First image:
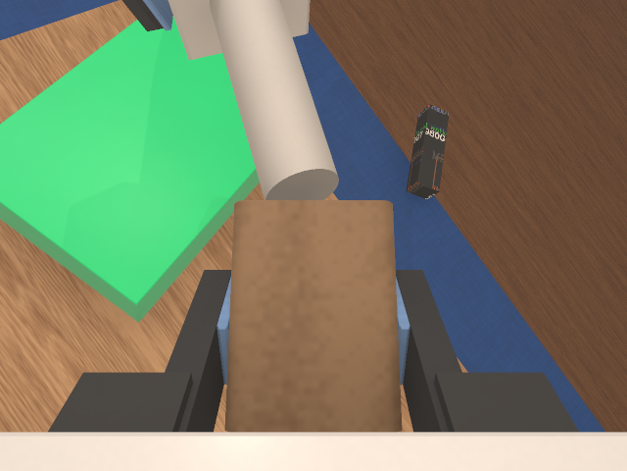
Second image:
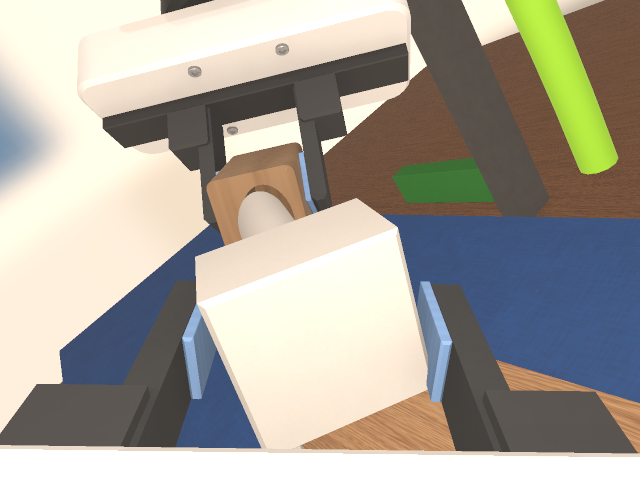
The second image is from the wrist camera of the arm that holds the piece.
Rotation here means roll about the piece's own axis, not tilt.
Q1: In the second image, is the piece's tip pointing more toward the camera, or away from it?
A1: Away
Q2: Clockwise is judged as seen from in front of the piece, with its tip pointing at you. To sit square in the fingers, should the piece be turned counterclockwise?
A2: Yes
